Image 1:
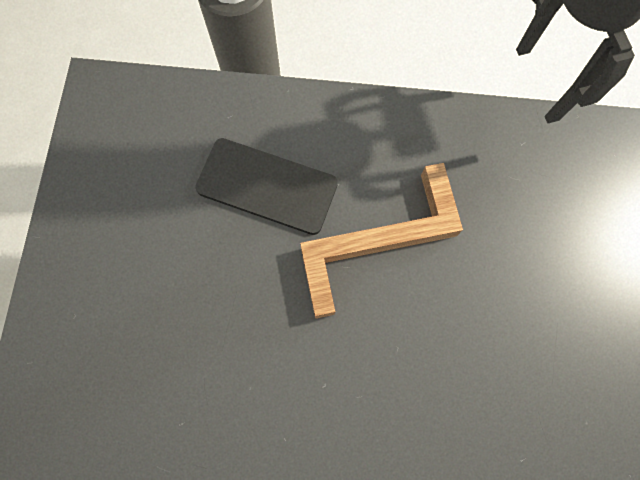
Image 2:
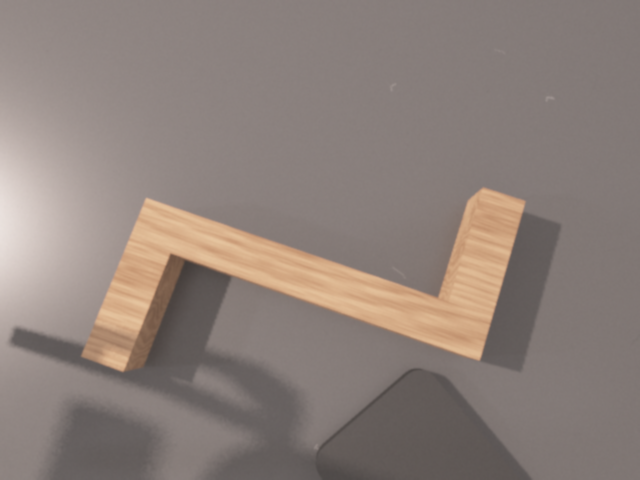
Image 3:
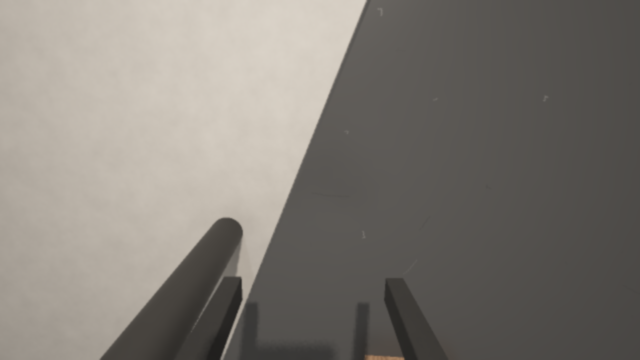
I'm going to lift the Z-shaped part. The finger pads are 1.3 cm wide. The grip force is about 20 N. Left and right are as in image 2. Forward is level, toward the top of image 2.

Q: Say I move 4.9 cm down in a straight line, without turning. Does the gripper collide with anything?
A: No.
